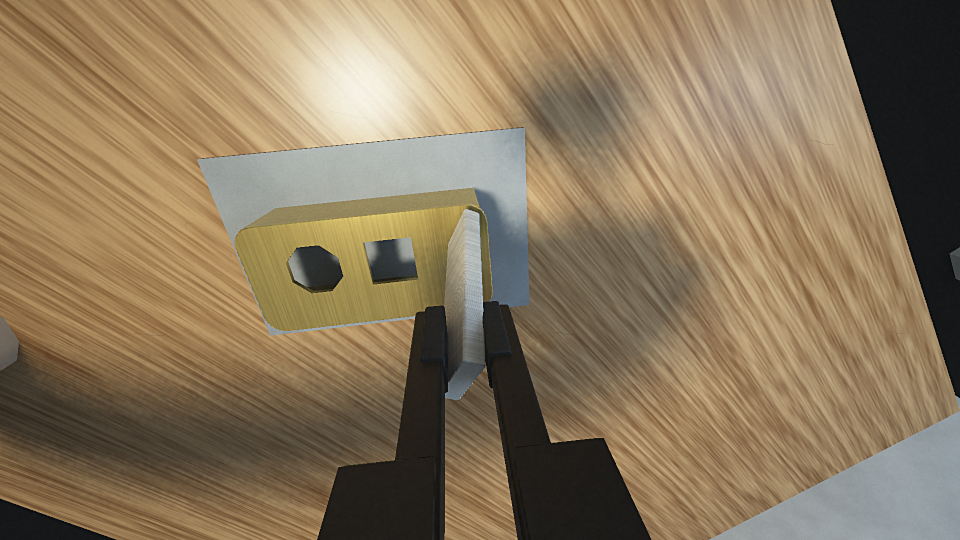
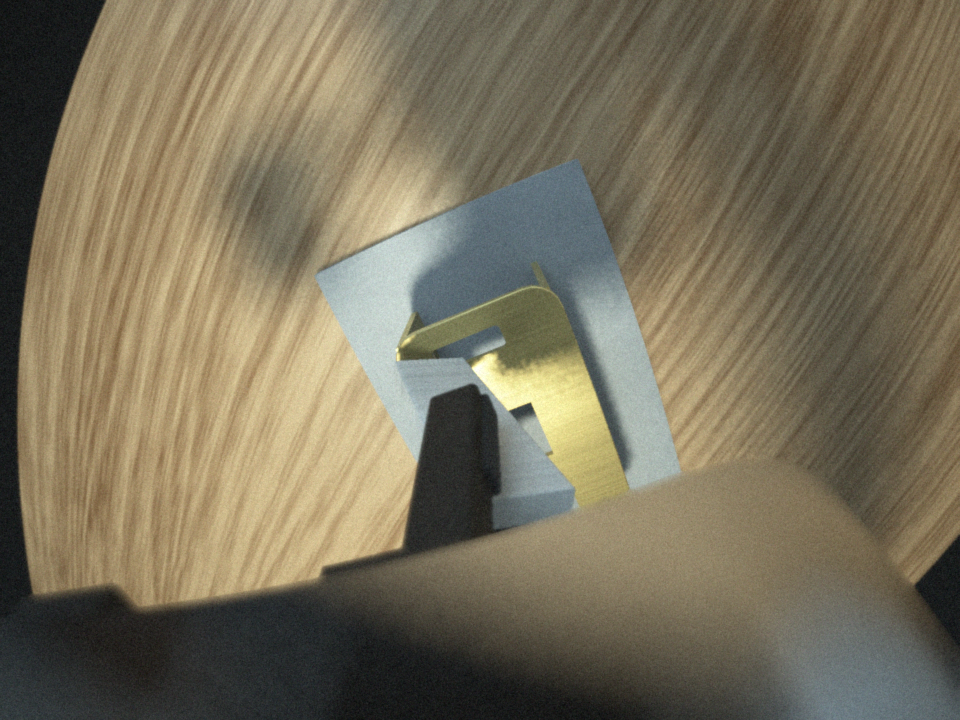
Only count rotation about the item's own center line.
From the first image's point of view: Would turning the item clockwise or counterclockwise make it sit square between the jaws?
counterclockwise
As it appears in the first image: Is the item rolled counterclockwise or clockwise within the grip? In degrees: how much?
clockwise, 24 degrees
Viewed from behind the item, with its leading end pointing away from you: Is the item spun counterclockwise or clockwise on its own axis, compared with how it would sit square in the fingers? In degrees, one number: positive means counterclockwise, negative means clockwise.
-24
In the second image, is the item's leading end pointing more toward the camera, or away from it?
away
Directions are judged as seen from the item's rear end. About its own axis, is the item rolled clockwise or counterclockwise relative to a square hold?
clockwise
